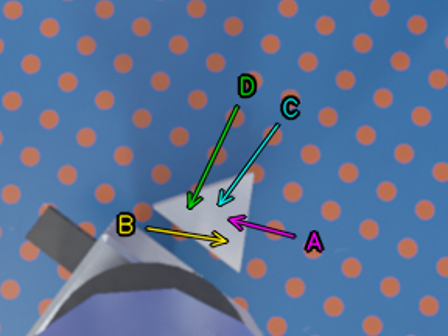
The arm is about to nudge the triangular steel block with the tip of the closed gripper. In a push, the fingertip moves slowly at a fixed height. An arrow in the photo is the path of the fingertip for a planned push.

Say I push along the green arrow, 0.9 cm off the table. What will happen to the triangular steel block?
It slides, and turns counterclockwise by about 25° (seen from above).
